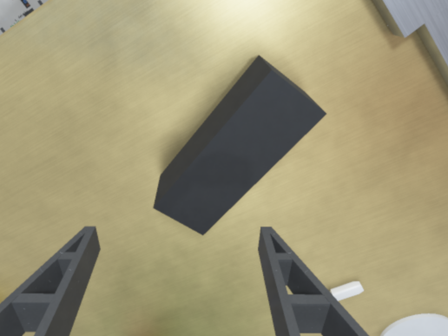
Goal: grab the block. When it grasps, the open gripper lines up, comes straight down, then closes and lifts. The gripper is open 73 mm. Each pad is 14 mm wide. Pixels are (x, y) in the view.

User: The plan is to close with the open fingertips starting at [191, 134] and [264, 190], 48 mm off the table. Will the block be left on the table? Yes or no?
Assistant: Yes
